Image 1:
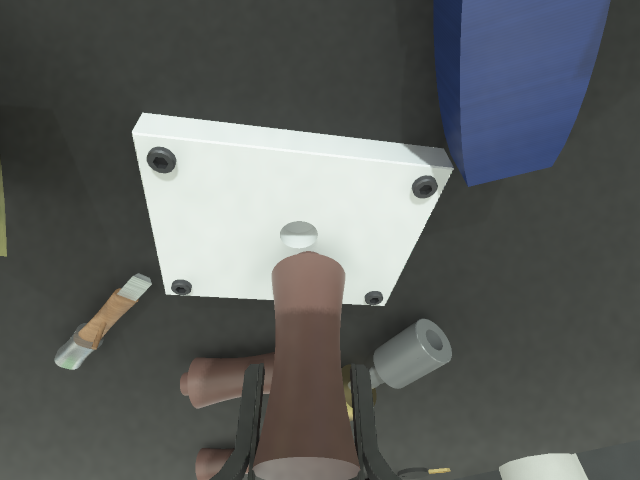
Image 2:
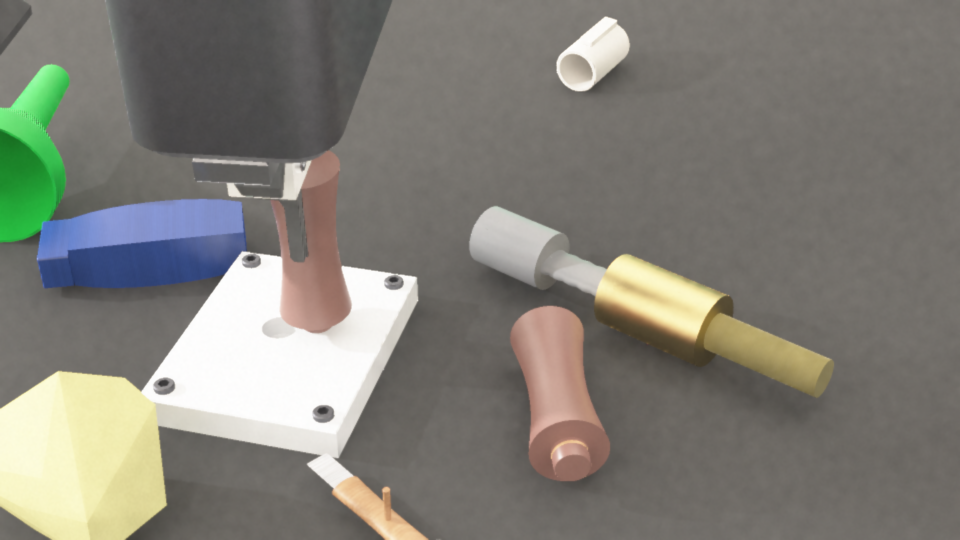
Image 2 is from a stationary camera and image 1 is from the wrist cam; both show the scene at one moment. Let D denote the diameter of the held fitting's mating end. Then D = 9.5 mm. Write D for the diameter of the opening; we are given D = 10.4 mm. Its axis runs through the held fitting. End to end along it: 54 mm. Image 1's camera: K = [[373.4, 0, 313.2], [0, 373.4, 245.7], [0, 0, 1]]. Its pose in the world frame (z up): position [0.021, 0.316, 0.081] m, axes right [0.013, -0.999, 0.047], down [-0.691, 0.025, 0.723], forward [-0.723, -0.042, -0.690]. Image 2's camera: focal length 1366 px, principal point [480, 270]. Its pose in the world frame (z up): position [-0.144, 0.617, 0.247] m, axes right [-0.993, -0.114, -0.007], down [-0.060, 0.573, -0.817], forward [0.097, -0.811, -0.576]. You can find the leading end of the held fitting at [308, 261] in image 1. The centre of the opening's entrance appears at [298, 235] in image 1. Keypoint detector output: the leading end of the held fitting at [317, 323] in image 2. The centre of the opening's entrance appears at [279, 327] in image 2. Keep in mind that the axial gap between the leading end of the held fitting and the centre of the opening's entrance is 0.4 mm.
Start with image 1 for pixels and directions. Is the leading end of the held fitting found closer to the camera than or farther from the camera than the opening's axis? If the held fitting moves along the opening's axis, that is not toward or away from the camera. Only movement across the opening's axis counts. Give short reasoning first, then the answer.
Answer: Image 1: leading end at [308, 261], opening at [298, 235]
Image 2: leading end at [317, 323], opening at [279, 327]
Let g be the gap along the axis, d the offset away from image 1's camera, and s the offset to the right in image 1
s ≈ 2.5 mm
In image 1 it looks 7.8 mm out along the axis: 0.7 g + 0.71 d - 0.01 s = 7.8
In image 2 it looks -0.1 mm out along the axis: 0.8 g - 0.17 d + 0.58 s = -0.1
Solving: g = 0.3 mm, d = 10.7 mm
So: farther

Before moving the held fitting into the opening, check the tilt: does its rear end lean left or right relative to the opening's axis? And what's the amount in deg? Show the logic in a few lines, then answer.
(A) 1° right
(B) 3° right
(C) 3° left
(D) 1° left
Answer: Leading end at [308, 261]
50 mm back along its center line: [306, 450]
If it were straight, that would be at [318, 450]
The difference has a component of 11.7 px left
At about 5.03 px/mm, that's 11.7 / 5.03 = 2.3 mm
Its rear end leans asin(2.3 / 50) = 3° that way, so its leading end points right
So: C

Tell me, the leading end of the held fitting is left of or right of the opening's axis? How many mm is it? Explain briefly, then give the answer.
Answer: Leading end at [308, 261], opening at [298, 235]
Gap along the axis ≈ 0.4 mm
Pushed straight in, it lands at [308, 260]
Its miss has a component of 8.7 px right
Scale that way ≈ 3.55 px/mm
Offset = 8.7 / 3.55 = 2.5 mm
So: 2.5 mm right
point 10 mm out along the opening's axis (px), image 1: [299, 262]
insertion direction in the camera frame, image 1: [-0.05, -0.72, 0.69]
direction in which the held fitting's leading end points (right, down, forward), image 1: [0.00, -0.72, 0.69]
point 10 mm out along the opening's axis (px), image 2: [276, 299]
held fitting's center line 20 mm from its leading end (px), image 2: [311, 268]
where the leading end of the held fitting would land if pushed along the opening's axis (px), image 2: [317, 324]

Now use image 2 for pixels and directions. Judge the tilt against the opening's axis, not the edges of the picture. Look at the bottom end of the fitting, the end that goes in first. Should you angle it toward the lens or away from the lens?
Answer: toward

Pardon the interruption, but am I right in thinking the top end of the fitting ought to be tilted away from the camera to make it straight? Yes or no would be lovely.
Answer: Yes

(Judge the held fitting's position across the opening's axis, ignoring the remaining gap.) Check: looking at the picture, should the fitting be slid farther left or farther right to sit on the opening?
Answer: Farther left

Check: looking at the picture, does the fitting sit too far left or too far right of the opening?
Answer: Too far right
